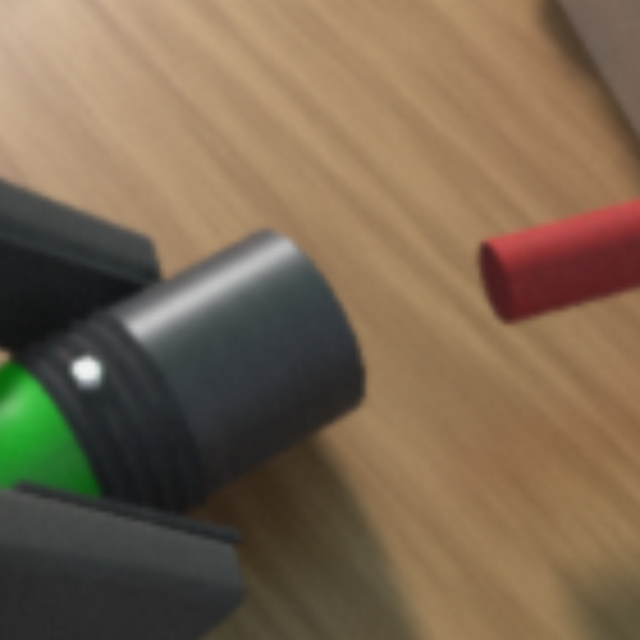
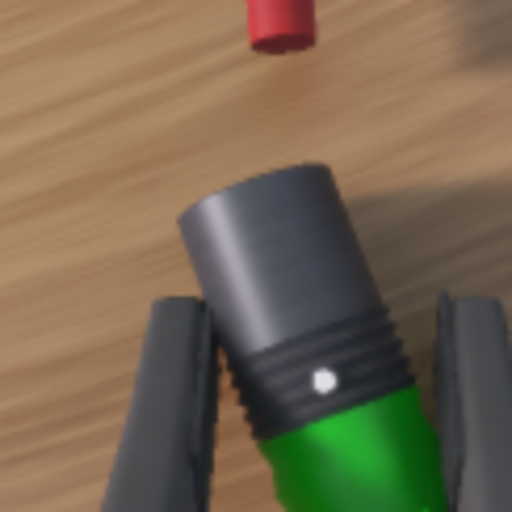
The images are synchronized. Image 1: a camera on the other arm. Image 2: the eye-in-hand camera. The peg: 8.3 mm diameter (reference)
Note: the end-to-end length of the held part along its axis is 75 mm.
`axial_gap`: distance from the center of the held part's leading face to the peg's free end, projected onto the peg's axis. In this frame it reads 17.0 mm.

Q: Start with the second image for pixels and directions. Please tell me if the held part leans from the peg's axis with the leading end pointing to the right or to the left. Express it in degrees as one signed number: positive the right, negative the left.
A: -16

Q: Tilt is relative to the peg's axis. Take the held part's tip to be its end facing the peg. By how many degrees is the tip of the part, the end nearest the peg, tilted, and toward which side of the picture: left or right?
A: 16° to the left

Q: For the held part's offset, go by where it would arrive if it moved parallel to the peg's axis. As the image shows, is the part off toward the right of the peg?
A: No

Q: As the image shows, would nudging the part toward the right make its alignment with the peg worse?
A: No

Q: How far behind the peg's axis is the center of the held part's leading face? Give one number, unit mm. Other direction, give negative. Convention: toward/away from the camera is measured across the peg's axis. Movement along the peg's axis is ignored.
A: 5.7

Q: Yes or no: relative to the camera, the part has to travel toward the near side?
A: Yes

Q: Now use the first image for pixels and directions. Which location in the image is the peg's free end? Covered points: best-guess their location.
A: x=495, y=283

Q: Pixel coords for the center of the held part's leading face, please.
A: x=307, y=319

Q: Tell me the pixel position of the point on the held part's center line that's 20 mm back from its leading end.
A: x=134, y=415

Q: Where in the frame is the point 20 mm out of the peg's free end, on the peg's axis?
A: x=298, y=336

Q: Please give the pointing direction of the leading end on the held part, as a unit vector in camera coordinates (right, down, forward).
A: [0.83, -0.41, 0.37]

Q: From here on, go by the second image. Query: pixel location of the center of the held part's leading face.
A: x=253, y=194

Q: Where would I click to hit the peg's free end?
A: x=283, y=44

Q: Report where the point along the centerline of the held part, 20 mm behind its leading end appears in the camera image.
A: x=310, y=347

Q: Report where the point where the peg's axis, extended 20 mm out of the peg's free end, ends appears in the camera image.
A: x=296, y=207

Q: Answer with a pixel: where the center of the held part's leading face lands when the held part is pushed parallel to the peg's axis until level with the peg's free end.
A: x=243, y=60

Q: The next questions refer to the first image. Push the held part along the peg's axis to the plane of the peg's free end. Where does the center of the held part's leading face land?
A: x=469, y=275
